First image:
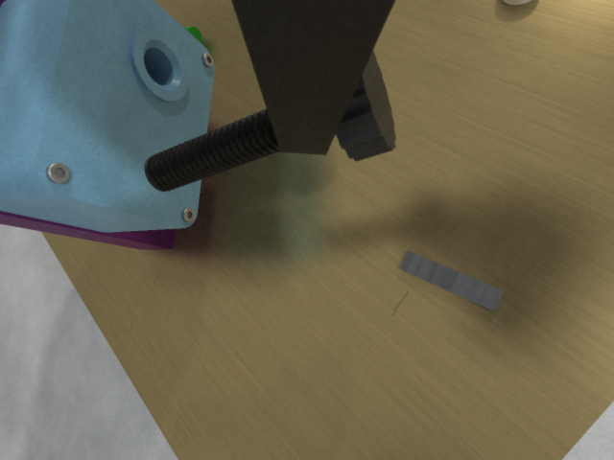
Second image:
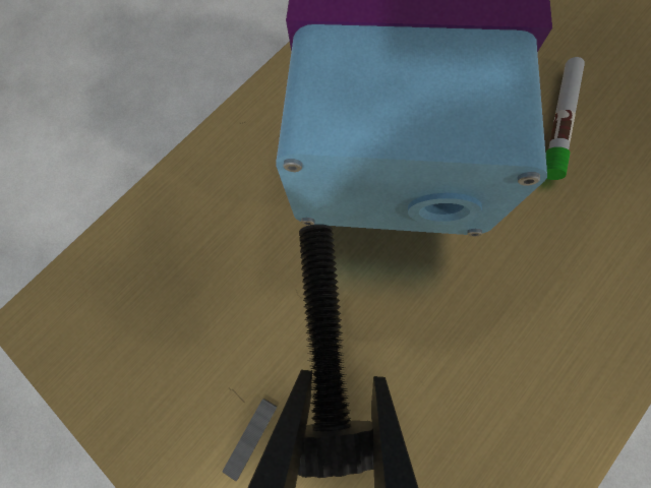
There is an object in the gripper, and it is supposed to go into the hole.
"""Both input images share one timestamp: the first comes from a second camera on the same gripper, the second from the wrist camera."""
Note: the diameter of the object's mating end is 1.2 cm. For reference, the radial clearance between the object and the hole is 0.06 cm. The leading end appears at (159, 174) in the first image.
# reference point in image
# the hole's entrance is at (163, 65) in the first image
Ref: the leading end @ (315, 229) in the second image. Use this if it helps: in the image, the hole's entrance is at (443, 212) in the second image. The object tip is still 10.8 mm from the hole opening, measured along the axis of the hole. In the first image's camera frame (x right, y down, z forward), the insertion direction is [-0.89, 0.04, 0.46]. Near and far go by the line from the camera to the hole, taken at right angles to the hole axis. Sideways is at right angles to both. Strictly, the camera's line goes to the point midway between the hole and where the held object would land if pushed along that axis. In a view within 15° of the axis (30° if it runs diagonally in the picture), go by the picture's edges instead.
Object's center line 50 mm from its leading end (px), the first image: (297, 120)
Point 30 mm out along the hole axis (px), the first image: (229, 42)
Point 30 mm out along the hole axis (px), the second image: (443, 297)
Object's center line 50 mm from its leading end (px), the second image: (328, 384)
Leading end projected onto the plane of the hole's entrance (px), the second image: (318, 200)
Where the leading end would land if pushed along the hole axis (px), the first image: (135, 177)
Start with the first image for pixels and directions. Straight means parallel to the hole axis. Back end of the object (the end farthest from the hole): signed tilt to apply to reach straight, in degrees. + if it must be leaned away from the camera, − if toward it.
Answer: -5.8°
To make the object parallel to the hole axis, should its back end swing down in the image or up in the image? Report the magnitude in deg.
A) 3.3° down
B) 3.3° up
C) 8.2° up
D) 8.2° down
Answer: D
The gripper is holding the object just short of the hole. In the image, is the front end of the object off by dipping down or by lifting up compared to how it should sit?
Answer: down
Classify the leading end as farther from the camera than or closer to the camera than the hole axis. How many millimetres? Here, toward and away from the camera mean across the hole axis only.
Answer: Closer, 30 mm
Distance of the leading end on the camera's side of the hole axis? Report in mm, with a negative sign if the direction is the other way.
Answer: 30
